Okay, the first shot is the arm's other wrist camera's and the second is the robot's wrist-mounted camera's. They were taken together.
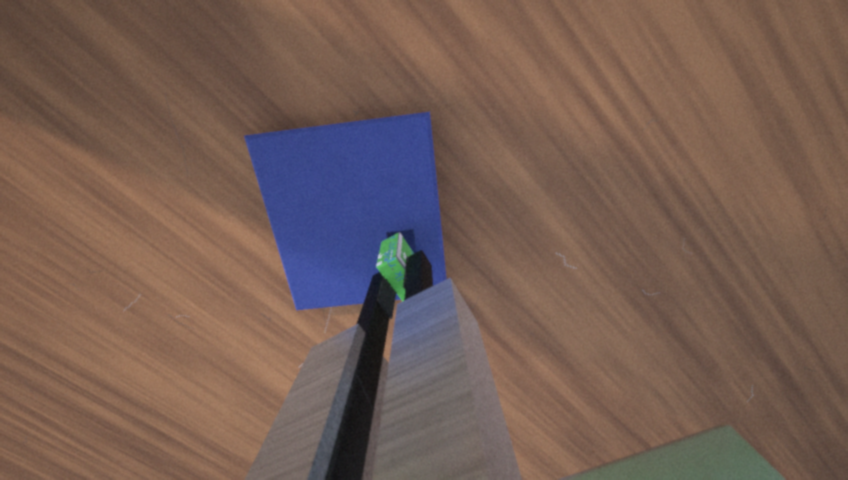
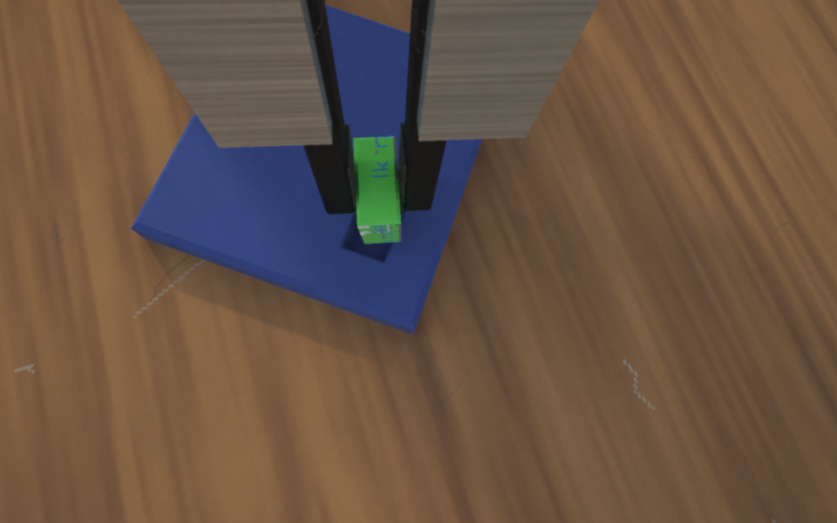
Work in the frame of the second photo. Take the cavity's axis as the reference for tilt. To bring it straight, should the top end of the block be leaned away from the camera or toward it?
Lean it 8 degrees away from the camera.
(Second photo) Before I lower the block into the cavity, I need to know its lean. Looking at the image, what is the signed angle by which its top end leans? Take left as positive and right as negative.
2°
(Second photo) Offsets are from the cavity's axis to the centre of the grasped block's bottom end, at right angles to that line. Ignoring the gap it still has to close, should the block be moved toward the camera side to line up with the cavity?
Yes
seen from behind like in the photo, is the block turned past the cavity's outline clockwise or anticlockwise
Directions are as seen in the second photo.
anticlockwise
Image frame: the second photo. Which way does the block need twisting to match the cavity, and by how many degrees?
Clockwise, 23°
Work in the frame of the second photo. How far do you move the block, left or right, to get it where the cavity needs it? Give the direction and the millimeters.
0.8 mm left
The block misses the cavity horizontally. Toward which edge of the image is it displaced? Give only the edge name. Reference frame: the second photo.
right
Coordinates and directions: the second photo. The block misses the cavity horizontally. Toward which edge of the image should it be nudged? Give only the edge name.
left
